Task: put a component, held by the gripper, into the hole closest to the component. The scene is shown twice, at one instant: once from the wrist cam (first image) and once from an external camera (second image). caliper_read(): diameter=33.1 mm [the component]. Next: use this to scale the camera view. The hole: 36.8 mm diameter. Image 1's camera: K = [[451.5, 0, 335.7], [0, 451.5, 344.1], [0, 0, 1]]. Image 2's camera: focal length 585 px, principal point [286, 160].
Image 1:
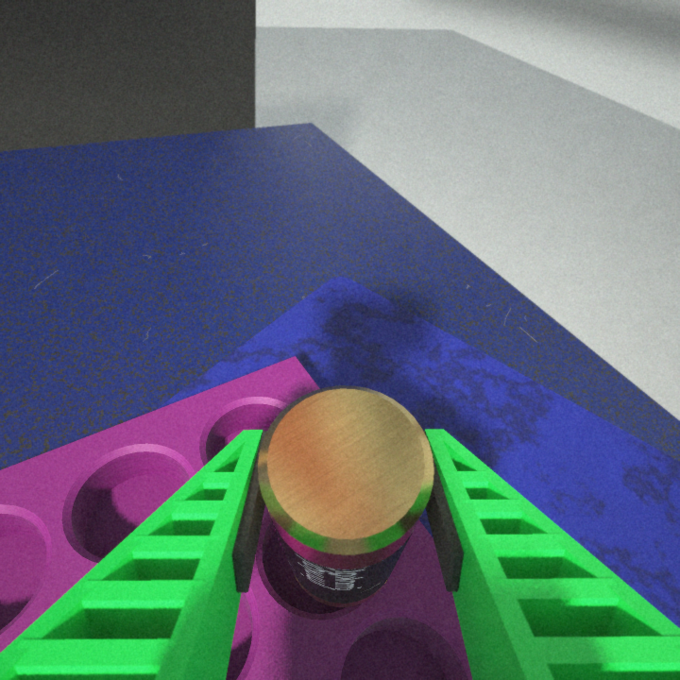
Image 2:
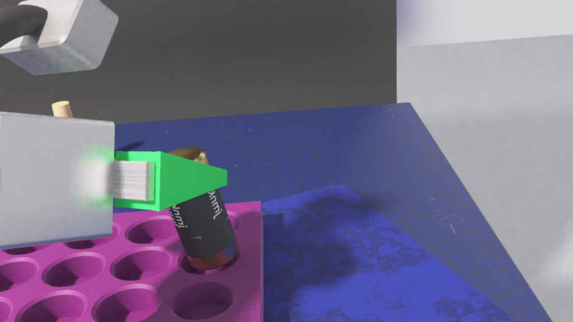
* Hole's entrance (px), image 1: [320, 546]
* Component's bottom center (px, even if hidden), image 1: [341, 547]
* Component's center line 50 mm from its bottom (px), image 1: [344, 496]
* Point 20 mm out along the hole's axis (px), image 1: [328, 521]
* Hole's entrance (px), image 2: [208, 256]
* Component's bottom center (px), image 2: [215, 256]
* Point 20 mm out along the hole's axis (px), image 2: [204, 230]
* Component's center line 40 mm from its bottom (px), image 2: [195, 204]
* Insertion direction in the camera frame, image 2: [0.08, 0.92, 0.39]
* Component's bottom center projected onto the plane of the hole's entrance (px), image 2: [215, 259]
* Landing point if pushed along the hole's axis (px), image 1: [340, 551]

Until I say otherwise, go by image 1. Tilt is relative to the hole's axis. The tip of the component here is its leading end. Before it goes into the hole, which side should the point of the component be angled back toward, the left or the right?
It should be angled back toward the left.

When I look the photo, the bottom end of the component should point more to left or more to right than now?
left

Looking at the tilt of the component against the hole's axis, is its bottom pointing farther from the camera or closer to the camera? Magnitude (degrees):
Farther, 9.4°

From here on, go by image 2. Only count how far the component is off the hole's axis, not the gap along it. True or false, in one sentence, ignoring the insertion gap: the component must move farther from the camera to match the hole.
True, it must move farther from the camera.
